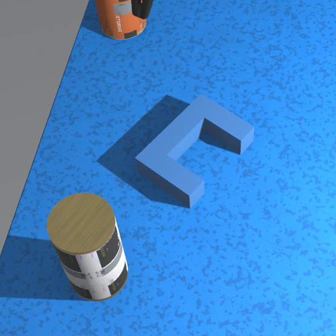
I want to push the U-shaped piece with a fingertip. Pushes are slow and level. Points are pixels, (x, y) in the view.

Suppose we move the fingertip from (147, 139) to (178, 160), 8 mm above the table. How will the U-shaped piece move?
It slides, and turns counterclockwise by about 20° (seen from above).
